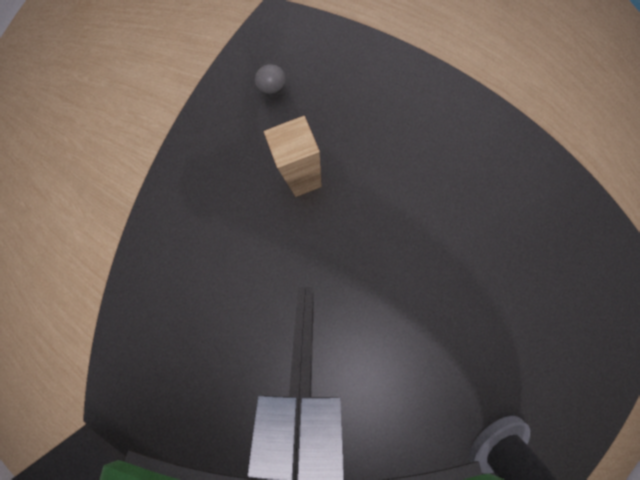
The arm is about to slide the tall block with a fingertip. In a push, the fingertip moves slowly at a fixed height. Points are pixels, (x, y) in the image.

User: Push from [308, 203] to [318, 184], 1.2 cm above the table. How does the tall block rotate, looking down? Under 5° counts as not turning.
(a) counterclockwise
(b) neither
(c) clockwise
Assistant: a

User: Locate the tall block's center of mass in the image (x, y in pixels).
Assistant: [298, 164]
